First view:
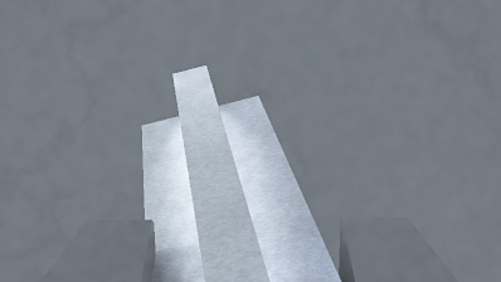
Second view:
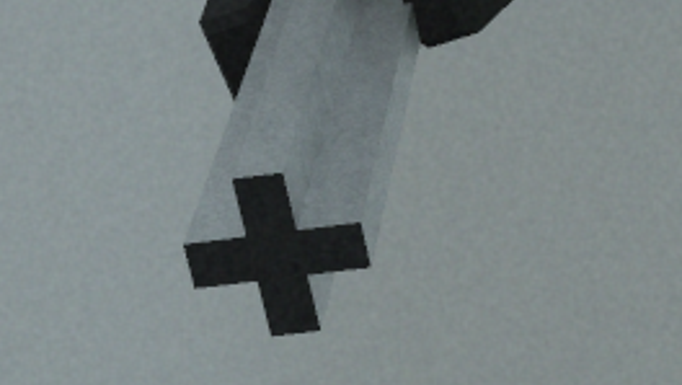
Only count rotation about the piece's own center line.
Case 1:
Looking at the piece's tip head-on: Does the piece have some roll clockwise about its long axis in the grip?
yes
